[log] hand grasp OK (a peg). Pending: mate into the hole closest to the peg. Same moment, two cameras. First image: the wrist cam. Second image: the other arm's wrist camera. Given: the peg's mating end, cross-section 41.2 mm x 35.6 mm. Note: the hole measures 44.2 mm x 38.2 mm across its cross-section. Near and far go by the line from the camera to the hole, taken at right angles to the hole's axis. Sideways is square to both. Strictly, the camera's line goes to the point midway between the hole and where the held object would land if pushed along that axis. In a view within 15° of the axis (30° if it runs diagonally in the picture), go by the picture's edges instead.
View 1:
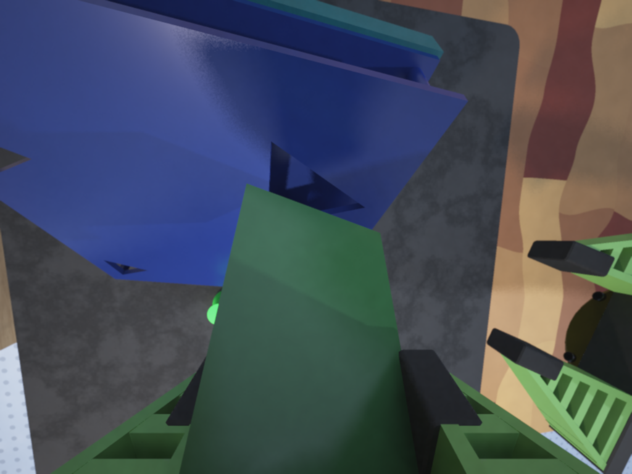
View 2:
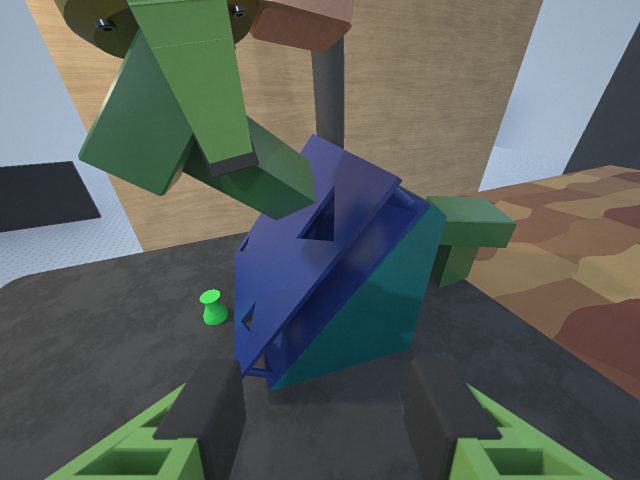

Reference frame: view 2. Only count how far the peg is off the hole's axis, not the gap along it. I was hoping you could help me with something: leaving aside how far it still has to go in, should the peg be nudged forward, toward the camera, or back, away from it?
back
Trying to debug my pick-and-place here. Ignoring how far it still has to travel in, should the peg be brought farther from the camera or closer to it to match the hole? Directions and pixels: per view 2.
Farther
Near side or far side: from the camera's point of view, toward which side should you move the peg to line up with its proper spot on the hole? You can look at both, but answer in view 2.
Far side
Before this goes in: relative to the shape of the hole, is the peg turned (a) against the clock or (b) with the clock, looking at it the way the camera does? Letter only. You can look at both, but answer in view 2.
a
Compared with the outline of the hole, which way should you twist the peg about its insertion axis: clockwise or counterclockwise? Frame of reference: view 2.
Twist it clockwise.
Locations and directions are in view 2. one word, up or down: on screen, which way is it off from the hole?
up
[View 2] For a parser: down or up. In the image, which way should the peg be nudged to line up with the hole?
down
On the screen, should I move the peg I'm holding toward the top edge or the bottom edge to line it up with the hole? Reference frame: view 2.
bottom
